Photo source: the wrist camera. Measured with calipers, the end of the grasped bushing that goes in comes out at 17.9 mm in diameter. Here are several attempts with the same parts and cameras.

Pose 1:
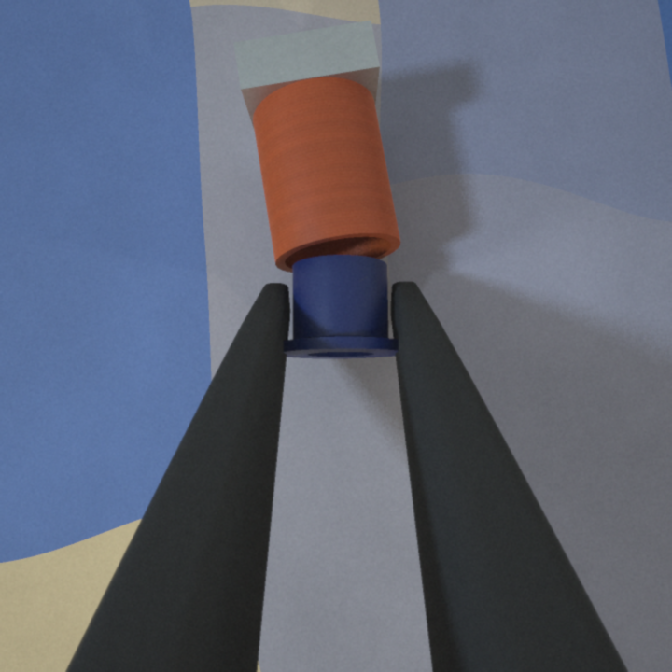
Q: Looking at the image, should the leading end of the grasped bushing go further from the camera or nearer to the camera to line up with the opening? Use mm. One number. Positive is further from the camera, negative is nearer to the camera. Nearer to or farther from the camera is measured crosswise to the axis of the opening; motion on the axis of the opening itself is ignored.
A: -3.0
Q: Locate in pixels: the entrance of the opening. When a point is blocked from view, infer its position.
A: (338, 255)
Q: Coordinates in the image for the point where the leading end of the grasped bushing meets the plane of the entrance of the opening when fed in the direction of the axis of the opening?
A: (338, 259)
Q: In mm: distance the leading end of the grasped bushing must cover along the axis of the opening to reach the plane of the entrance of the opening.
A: 1.5 mm

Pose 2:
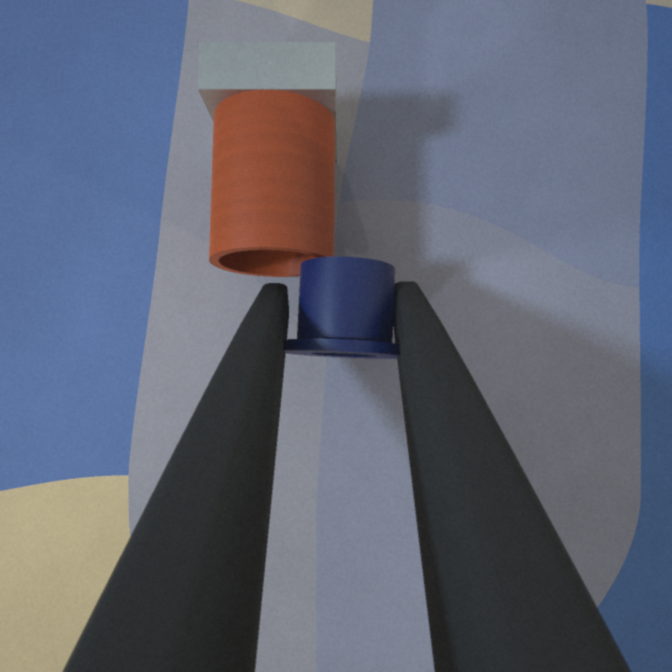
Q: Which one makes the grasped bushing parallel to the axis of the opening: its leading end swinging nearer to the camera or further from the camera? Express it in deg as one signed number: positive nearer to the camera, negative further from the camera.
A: -1
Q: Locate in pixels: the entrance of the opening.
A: (272, 263)
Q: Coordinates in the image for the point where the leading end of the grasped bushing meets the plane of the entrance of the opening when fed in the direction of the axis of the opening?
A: (347, 265)
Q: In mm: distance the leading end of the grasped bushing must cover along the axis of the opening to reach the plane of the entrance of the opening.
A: 0.5 mm

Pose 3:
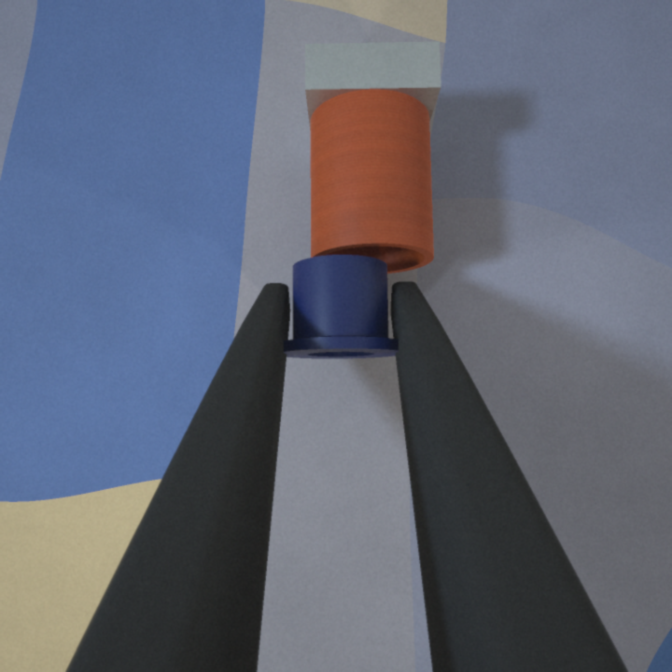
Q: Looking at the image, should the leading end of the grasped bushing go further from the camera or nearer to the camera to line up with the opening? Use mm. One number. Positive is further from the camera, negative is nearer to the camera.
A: +0.8
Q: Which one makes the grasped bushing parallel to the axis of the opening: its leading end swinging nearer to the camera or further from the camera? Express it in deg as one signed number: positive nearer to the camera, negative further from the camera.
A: 0
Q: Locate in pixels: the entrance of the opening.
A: (372, 260)
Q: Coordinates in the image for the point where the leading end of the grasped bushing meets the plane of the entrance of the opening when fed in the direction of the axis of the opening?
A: (339, 260)
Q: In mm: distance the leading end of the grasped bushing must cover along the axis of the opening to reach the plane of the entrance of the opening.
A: 1.3 mm

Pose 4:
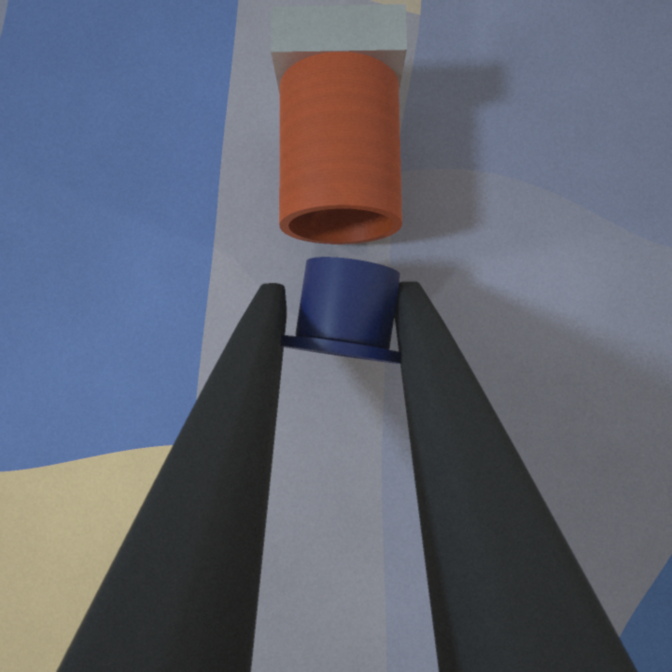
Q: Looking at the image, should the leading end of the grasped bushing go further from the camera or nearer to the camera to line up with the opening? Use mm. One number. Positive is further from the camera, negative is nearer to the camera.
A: -0.2
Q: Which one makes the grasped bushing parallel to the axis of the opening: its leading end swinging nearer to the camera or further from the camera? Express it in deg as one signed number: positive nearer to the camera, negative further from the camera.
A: -3
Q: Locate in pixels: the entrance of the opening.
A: (340, 226)
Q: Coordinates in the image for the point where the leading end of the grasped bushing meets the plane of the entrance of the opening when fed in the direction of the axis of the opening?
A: (352, 227)
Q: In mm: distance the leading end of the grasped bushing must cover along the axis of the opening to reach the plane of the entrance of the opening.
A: 8.1 mm

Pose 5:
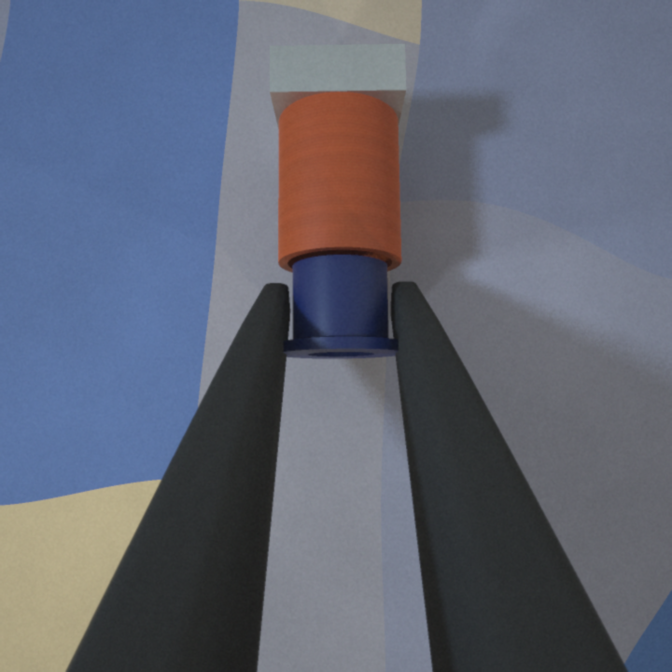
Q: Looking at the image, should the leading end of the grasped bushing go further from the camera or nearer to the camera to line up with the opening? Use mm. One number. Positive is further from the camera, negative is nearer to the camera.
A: 0.0
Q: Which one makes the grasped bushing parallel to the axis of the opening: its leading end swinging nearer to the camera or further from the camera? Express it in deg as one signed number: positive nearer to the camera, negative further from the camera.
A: 0
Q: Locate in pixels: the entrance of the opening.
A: (339, 264)
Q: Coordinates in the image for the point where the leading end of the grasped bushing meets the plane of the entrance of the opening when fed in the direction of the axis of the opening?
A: (339, 264)
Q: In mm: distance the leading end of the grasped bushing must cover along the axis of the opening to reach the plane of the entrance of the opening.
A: 0.6 mm
